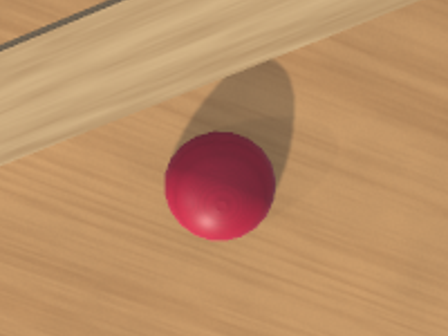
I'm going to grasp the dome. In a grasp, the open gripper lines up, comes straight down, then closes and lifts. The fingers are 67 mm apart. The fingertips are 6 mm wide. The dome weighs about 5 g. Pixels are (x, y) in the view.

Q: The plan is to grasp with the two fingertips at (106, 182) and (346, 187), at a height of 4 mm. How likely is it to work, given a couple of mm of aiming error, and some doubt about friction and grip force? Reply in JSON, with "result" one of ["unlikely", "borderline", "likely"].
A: {"result": "borderline"}
